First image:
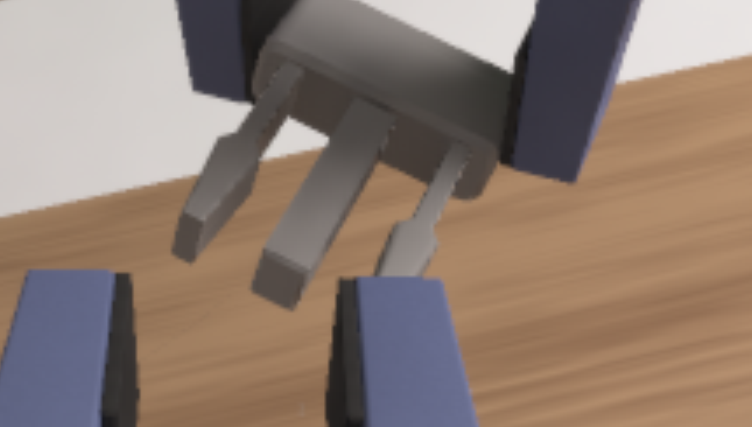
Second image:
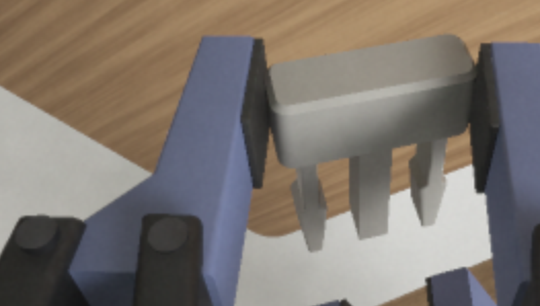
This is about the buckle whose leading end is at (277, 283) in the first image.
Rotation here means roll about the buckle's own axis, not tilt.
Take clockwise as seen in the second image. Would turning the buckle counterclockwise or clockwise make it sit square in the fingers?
Clockwise
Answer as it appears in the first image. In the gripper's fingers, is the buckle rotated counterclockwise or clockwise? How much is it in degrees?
16 degrees clockwise
